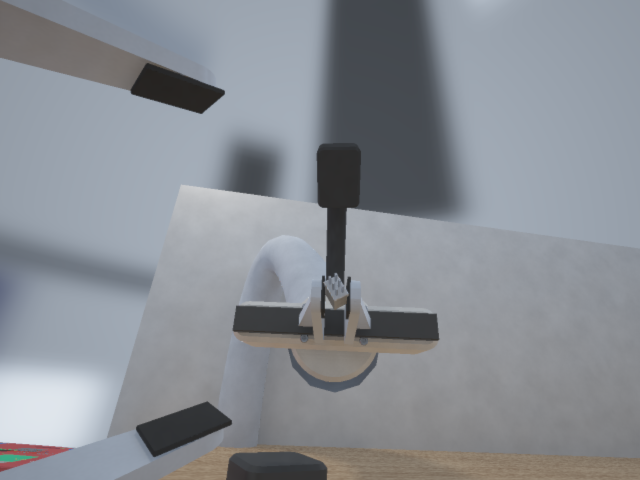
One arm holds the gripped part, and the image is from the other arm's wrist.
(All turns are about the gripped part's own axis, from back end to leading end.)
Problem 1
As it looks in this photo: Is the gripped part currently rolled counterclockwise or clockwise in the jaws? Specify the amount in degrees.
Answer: 31° counterclockwise

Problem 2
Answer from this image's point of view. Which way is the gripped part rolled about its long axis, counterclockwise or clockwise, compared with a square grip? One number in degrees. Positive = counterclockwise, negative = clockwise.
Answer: 31

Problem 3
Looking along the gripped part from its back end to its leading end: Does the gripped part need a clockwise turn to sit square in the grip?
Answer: no

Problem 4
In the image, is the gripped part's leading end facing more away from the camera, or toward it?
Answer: toward
